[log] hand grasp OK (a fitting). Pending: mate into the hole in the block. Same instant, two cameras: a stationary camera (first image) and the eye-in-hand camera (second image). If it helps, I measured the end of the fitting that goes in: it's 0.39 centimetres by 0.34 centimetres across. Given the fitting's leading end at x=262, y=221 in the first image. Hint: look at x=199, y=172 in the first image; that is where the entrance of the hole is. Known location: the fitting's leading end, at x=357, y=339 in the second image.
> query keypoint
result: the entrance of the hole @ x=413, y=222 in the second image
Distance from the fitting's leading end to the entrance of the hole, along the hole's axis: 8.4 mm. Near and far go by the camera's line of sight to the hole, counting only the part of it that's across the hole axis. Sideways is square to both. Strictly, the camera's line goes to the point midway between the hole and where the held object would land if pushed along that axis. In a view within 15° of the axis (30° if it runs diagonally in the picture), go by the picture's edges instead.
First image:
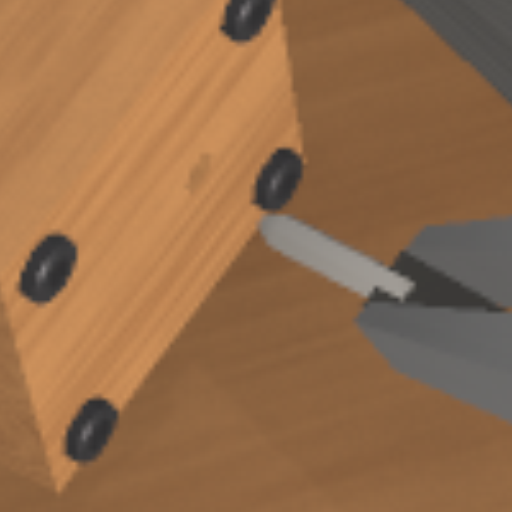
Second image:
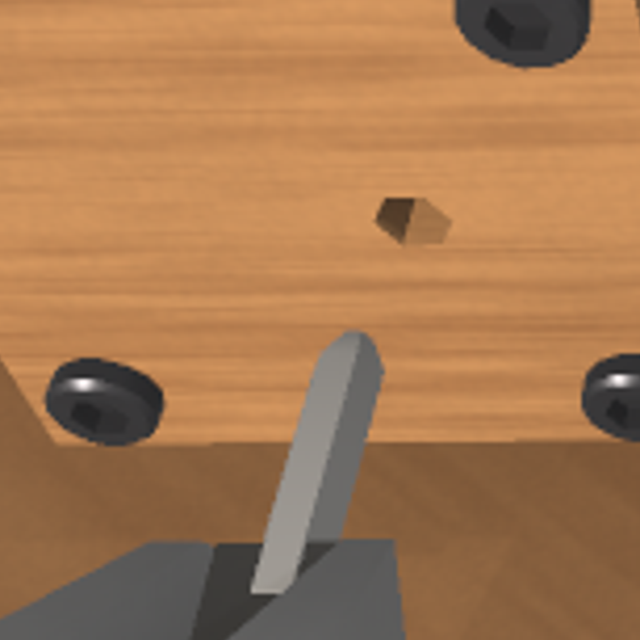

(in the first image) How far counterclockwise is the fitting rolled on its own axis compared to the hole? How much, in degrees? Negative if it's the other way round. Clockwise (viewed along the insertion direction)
1

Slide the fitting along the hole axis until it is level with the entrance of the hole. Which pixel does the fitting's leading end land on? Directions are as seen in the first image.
x=191, y=183

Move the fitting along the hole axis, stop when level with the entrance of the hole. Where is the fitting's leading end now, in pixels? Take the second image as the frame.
x=390, y=225

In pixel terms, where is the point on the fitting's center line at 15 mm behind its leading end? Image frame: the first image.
x=391, y=289

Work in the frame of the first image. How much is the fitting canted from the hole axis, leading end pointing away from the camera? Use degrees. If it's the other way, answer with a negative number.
0

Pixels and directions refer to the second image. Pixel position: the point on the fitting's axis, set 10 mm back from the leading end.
x=315, y=491

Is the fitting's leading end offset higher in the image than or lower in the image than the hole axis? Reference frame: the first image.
lower

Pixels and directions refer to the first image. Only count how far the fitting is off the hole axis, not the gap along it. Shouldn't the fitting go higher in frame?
Yes

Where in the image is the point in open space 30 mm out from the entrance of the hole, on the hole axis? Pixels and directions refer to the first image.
x=457, y=308

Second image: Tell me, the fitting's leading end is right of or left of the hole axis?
left

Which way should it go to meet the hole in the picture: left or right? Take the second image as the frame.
Right
